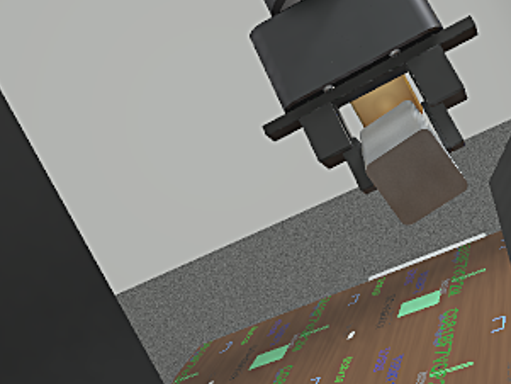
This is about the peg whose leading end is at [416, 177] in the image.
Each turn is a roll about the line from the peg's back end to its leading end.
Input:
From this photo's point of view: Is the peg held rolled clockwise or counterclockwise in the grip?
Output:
counterclockwise
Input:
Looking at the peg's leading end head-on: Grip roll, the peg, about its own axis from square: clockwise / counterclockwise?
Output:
counterclockwise
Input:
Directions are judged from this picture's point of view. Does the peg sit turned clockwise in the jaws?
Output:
no
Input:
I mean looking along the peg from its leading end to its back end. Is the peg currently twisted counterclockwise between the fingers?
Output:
yes
